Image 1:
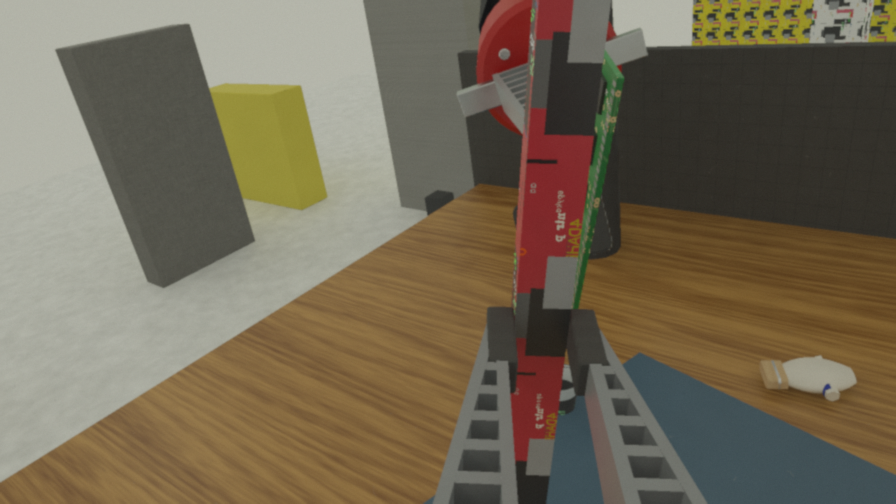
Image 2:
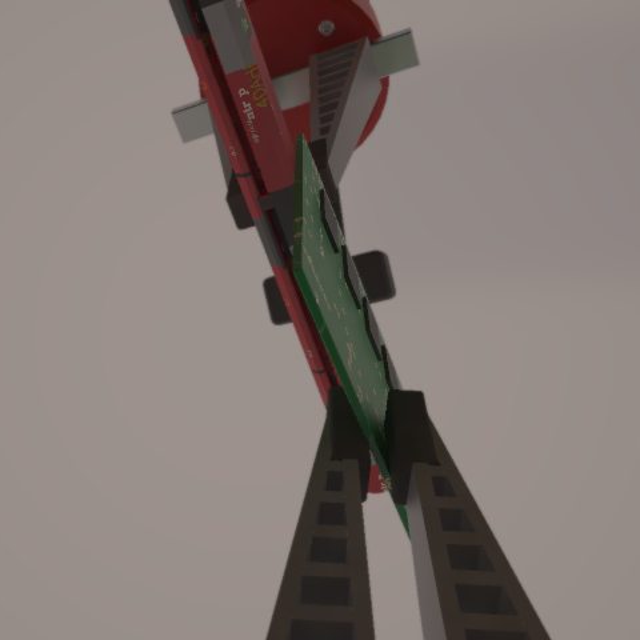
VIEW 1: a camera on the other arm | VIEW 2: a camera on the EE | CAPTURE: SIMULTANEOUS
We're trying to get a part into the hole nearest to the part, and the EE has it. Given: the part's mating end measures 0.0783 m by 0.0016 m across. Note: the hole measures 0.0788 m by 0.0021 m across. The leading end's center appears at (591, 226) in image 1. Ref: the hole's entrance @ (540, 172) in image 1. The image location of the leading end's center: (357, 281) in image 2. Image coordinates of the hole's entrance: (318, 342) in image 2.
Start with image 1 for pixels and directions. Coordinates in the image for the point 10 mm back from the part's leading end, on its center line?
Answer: (587, 209)

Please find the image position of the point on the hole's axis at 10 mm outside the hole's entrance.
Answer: (537, 156)

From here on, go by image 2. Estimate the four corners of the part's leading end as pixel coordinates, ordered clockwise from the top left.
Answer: (298, 141), (305, 139), (407, 399), (401, 400)

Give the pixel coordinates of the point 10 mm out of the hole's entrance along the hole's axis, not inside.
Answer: (318, 363)

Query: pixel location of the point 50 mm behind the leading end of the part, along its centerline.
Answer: (371, 405)

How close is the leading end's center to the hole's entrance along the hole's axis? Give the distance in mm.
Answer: 7.1 mm

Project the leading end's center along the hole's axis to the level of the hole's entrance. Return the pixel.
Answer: (356, 267)

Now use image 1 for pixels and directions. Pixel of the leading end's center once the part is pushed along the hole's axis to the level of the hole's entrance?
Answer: (596, 239)

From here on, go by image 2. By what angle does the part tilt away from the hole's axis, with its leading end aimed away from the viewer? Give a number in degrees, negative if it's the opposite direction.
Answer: 0

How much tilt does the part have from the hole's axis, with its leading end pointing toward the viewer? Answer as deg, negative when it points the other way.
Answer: 0

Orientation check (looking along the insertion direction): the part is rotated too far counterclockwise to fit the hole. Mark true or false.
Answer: True

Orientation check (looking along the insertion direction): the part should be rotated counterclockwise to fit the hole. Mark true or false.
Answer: False

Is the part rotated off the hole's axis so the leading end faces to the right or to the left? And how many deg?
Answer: Left, 1 degree

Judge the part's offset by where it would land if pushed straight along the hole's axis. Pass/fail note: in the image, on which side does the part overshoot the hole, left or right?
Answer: Right

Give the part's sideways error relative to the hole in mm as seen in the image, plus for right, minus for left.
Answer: +10.2 mm

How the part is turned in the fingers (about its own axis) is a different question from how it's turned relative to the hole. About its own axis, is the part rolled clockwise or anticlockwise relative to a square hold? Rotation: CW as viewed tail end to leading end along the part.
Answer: Anticlockwise

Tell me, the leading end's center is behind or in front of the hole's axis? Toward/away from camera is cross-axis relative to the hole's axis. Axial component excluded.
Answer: In front

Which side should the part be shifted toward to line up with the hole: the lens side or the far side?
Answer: the far side
